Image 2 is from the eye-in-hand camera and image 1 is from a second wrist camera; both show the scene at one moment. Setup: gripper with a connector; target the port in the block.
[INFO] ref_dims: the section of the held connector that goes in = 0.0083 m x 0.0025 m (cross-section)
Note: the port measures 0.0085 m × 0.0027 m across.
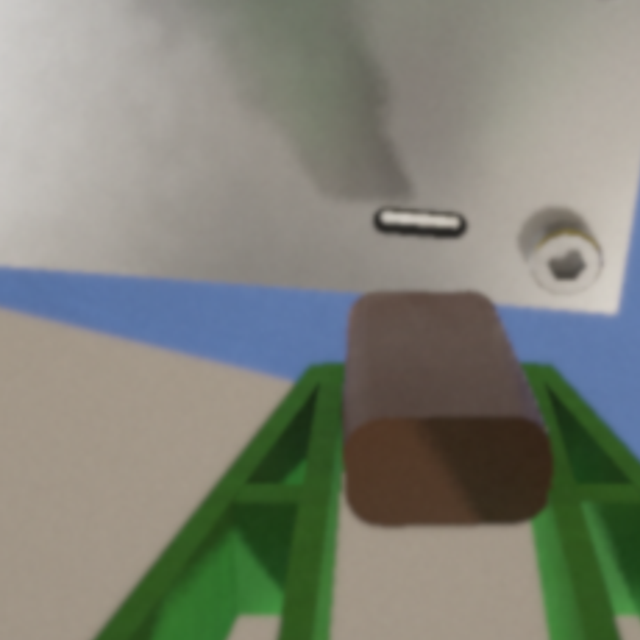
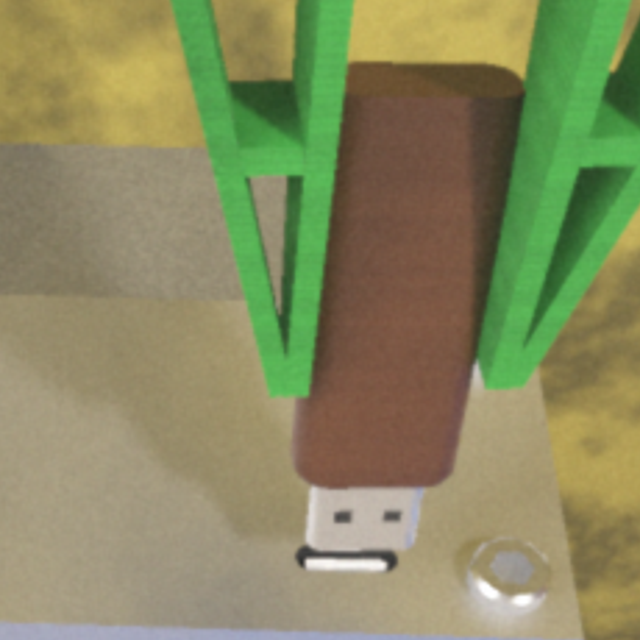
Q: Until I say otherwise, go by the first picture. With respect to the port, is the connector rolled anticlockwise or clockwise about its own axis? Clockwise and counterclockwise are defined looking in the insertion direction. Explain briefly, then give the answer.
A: Across its tip, its midline runs from [369, 304] to [467, 303]
Matched to the port, that would run from [369, 300] to [467, 307]
So it's rolled about 5° anticlockwise
So: anticlockwise

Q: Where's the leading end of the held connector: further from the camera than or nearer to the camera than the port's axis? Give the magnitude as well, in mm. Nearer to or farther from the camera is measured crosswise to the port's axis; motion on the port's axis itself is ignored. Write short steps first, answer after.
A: The first picture: tip at [418, 304], port at [420, 223]
The second picture: tip at [359, 542], port at [346, 558]
Let g be the gap along the axis, d the offset away from the first picture's camera, and s the offset to the right in the first picture
s ≈ -0.4 mm
In the first picture it looks 6.7 mm out along the axis: 0.44 g + 0.9 d = 6.7
In the second picture it looks 1.4 mm out along the axis: 0.6 g - 0.76 d + 0.24 s = 1.4
Solving: g = 7.4 mm, d = 3.8 mm
So: further, 3.8 mm

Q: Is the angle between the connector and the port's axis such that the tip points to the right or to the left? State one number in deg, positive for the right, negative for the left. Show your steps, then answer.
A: Tip at [418, 304]
30 mm back along its center line: [443, 445]
If it were straight, that would be at [425, 567]
The difference has a component of 21.6 px to the right
At about 17.36 px/mm, that's 21.6 / 17.36 = 1.2 mm
Its back end leans asin(1.2 / 30) = 2° that way, so its tip points to the left
So: -2

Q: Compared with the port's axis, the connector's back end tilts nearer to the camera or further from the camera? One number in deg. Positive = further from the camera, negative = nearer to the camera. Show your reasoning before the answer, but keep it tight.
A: Tip at [418, 304]
30 mm back along its center line: [443, 445]
If it were straight, that would be at [425, 567]
The difference has a component of 109.8 px nearer to the camera
At about 14.26 px/mm, that's 109.8 / 14.26 = 7.7 mm
Its back end leans asin(7.7 / 30) = 15° that way, so its tip points further from the camera
So: -15

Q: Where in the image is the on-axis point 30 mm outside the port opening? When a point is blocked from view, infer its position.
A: [427, 434]

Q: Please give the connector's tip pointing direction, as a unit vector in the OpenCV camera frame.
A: [-0.03, -0.07, 1.00]

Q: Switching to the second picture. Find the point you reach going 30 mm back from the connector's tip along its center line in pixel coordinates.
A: [416, 143]

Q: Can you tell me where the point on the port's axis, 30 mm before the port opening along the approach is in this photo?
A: [399, 270]

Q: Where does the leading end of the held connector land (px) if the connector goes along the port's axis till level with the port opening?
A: [349, 596]

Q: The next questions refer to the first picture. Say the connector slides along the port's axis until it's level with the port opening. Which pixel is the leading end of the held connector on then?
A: [417, 262]
